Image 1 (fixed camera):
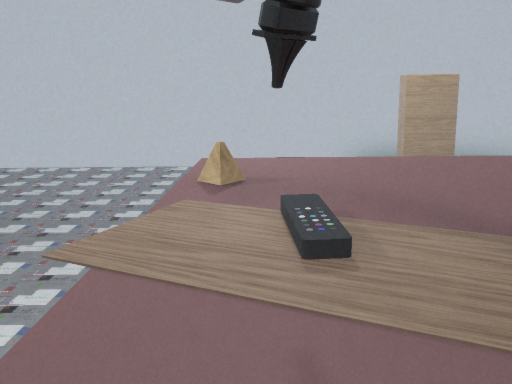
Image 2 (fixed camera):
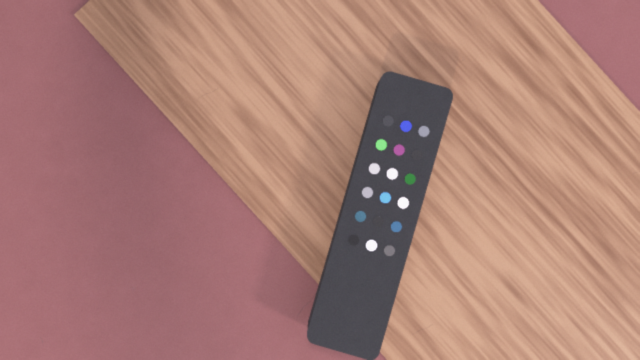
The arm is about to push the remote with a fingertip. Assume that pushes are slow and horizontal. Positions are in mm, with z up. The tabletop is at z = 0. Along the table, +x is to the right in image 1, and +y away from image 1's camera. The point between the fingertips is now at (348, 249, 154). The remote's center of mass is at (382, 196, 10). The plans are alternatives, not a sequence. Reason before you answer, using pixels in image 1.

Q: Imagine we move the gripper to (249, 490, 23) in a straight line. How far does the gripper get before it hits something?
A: Path of the gripper's tip: (276, 87) to (211, 164)
Height above the table: 154 mm to 23 mm
After 249 mm, a finger hits the wooden pyramid at (220, 154).
Answer: About 249 mm

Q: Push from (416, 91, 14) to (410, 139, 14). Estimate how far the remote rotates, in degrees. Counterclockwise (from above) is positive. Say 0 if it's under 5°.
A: Center of mass: (310, 221)
Path: (359, 249) to (344, 233)
Looking along the push, its line passes 21 mm right of the center of mass.
The fingertip meets that side 42° from head-on, so it slides along it, and the force ends up near the center of mass.
Answer: 0

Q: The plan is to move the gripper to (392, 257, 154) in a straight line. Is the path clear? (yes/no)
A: Path of the gripper's tip: (276, 87) to (314, 86)
Height above the table: 154 mm to 154 mm
Nothing is in the way.
Answer: yes

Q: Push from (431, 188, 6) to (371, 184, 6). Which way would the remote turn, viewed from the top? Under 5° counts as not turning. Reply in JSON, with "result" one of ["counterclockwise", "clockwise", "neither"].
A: Center of mass: (310, 221)
Path: (356, 226) to (302, 228)
Looking along the push, its line passes 12 mm left of the center of mass.
Pushing on the left turns it clockwise.
Answer: {"result": "clockwise"}

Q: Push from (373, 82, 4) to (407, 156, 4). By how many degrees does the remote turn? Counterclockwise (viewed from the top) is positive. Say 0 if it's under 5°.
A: Center of mass: (310, 221)
Path: (313, 263) to (338, 237)
Looking along the push, its line passes 39 mm right of the center of mass.
Pushing on the right turns it counterclockwise.
Answer: 17
